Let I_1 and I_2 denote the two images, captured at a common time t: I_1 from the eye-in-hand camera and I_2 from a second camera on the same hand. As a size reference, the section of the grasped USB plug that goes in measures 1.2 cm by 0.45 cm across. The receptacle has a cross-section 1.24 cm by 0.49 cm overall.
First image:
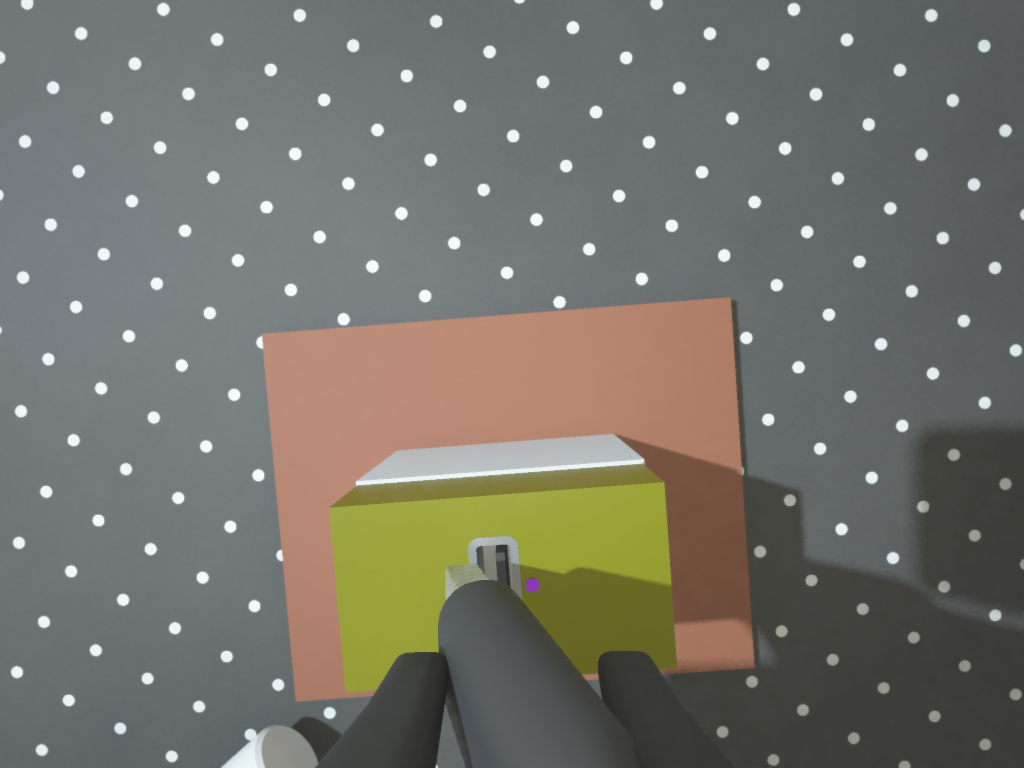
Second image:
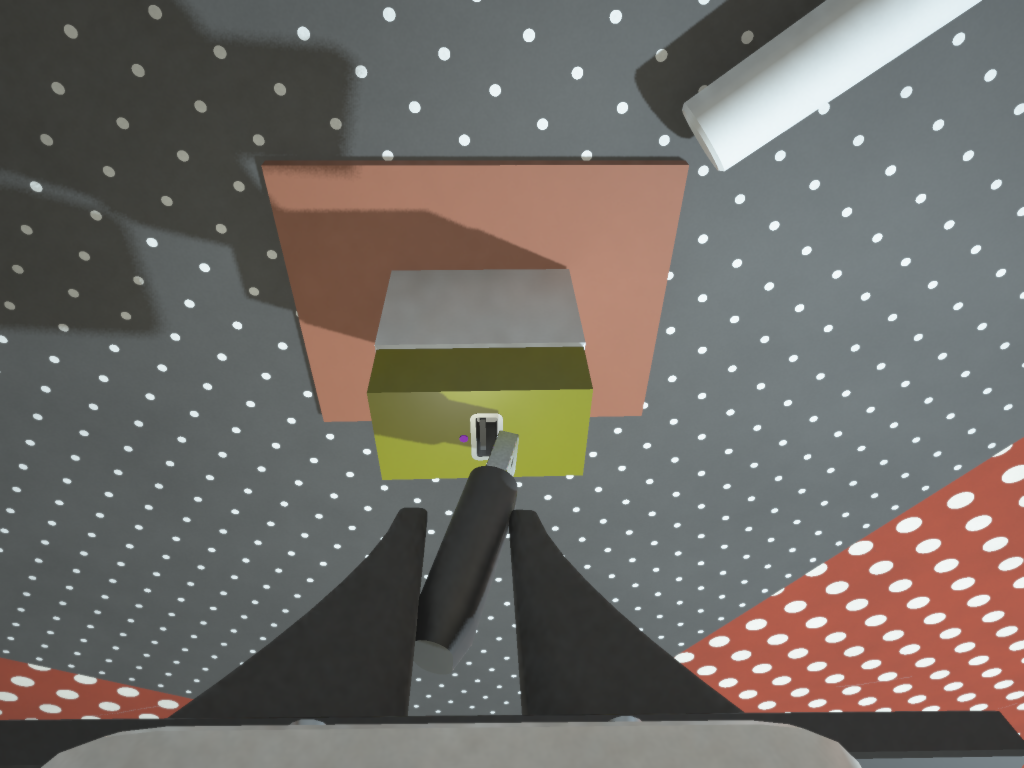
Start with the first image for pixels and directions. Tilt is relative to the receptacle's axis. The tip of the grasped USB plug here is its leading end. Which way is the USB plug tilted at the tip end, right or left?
Left

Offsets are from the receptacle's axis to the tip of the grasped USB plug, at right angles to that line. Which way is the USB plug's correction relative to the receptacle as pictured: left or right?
Right

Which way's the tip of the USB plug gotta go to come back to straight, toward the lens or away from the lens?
Toward

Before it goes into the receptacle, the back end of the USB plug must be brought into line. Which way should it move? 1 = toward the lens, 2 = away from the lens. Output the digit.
2

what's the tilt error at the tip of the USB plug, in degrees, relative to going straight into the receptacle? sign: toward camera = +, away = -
-4°

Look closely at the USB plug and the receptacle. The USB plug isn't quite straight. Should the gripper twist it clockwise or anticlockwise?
anticlockwise

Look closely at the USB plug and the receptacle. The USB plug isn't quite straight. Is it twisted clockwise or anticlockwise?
clockwise

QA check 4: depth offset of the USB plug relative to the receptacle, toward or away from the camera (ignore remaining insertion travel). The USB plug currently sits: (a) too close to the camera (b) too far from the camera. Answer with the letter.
b
